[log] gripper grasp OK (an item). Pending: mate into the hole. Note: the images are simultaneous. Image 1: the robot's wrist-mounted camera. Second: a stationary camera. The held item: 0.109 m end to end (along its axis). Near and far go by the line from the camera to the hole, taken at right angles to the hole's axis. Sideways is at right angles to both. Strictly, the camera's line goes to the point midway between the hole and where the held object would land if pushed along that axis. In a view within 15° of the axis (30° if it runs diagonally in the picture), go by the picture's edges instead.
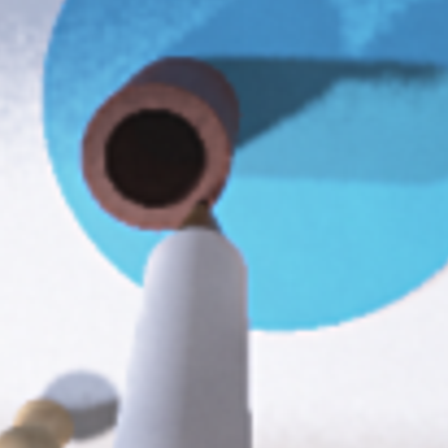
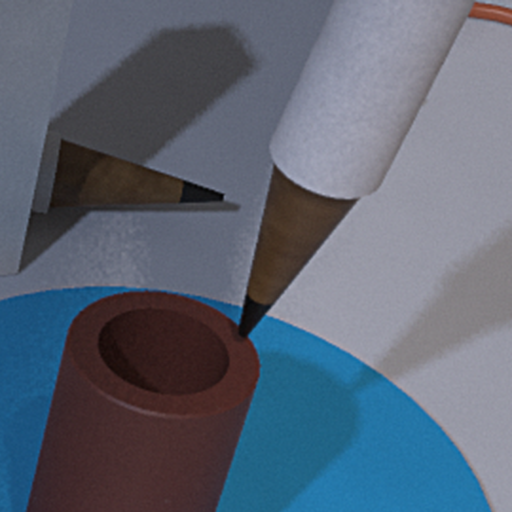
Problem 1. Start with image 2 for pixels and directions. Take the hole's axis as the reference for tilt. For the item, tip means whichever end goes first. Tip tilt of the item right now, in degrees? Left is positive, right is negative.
+7°
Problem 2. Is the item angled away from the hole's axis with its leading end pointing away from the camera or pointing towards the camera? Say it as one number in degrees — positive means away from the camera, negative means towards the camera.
0
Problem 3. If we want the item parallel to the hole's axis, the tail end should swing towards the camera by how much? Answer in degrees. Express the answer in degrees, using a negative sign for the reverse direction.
0
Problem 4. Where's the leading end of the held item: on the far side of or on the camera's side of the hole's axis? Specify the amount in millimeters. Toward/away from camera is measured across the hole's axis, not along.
6 mm to the far side
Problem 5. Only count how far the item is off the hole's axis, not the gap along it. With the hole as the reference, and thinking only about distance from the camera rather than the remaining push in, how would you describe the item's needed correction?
Closer to the camera
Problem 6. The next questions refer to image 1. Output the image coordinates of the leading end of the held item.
[203, 201]
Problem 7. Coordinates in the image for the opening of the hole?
[154, 158]
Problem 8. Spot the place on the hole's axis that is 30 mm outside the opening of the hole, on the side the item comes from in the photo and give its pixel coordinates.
[133, 197]
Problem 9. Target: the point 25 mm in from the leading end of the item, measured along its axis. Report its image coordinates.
[198, 254]
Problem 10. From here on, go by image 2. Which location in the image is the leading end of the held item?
[242, 333]
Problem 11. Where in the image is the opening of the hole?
[163, 350]
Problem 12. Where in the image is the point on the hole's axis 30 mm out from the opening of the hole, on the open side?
[207, 189]
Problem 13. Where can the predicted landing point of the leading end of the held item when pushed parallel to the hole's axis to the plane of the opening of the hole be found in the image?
[239, 344]
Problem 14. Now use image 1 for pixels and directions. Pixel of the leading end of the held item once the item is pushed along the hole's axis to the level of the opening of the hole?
[203, 198]
